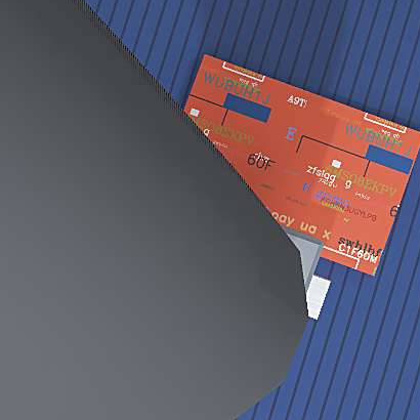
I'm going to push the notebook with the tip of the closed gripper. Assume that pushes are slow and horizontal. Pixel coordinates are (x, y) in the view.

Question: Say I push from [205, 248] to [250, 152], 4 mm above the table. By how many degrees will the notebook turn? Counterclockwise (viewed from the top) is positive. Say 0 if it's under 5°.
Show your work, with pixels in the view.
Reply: In the view, it goes mostly up.
The center of mass is at [288, 164].
The push's line passes left of the center of mass.
Pushing up, left of the center of mass, turns it clockwise.
Answer: -21
